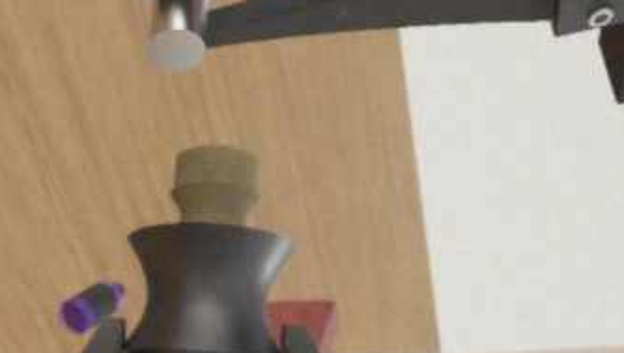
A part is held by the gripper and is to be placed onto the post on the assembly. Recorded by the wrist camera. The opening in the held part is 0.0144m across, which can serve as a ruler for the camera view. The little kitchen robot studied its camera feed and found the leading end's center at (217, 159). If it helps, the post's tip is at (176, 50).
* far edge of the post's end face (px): (176, 71)
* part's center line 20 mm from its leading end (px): (210, 248)
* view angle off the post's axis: 46°
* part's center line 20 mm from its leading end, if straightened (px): (214, 237)
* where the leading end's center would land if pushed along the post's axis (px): (220, 62)
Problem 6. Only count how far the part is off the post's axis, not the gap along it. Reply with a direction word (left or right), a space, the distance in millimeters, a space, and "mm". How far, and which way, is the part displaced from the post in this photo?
right 10.2 mm
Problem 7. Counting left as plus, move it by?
10.2 mm
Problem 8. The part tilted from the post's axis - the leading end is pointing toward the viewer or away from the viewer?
toward
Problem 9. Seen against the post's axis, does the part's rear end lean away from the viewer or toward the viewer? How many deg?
17° away
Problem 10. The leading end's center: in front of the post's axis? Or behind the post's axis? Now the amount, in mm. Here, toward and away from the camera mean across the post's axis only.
3.4 mm behind
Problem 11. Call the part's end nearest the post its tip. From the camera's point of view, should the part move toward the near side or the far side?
Toward the near side.
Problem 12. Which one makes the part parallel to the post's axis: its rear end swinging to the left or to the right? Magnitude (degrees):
2° right
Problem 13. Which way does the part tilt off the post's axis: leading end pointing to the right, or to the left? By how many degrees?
2° right
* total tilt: 17°
